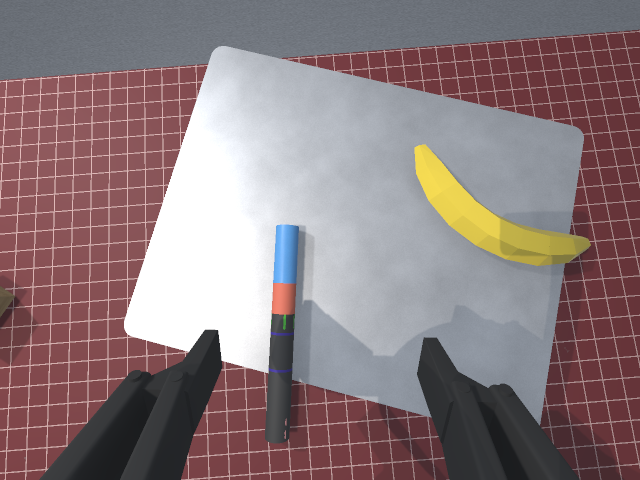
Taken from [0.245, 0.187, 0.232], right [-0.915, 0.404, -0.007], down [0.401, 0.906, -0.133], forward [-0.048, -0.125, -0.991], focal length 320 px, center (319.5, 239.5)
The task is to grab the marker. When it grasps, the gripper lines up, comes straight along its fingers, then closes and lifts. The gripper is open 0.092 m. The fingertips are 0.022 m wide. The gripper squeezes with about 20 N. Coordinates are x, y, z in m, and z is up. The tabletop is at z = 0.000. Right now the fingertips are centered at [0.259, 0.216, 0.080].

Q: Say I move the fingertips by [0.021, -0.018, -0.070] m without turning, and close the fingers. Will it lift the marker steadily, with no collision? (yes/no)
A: yes
